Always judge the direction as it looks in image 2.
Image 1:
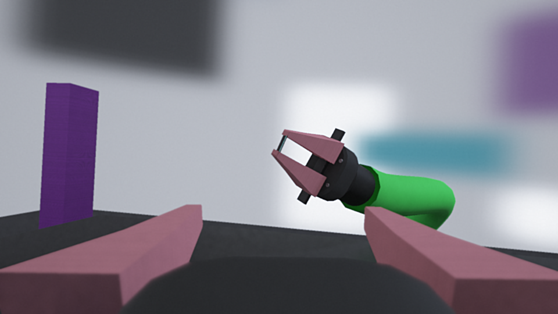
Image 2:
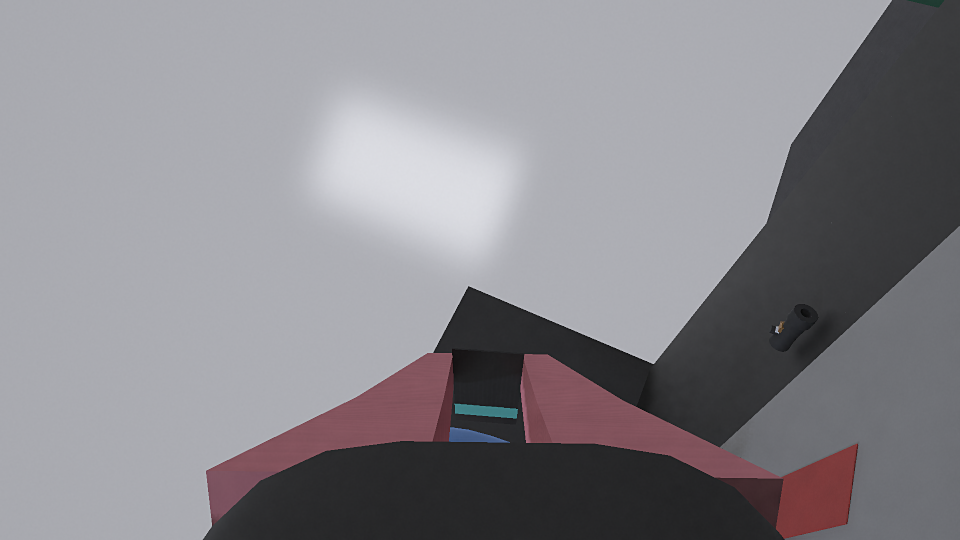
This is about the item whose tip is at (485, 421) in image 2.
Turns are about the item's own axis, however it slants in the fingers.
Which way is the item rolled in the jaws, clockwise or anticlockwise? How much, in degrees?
4° clockwise
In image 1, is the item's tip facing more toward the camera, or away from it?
toward
